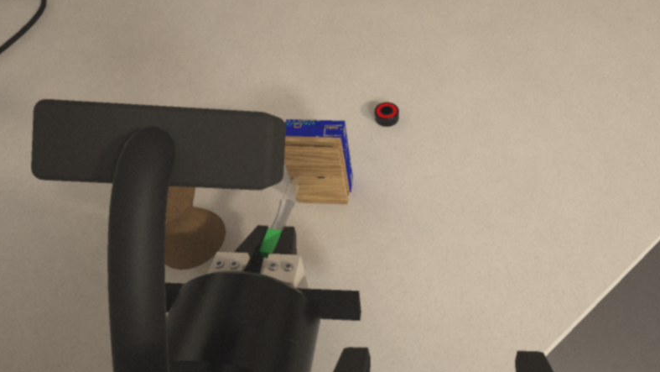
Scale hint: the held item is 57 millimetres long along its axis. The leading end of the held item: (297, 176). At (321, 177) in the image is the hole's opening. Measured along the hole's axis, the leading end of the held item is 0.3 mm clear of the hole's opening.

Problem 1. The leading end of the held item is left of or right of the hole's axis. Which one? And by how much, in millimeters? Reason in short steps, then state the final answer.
Tip at (297, 176), hole at (321, 177)
Gap along the axis ≈ 0.3 mm
Pushed straight in, it lands at (297, 176)
Its miss has a component of 23.6 px left
Scale that way ≈ 1.52 px/mm
Offset = 23.6 / 1.52 = 15.5 mm
Answer: Left, 15.5 mm
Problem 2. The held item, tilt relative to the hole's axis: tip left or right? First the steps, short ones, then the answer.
Tip at (297, 176)
50 mm back along its center line: (272, 244)
If it were straight, that would be at (281, 244)
The difference has a component of 9.1 px left
At about 1.72 px/mm, that's 9.1 / 1.72 = 5.3 mm
Its rear end leans asin(5.3 / 50) = 6° that way, so its tip points right
Answer: Right
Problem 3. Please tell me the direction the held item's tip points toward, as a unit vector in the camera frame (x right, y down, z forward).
[0.16, -0.78, 0.61]
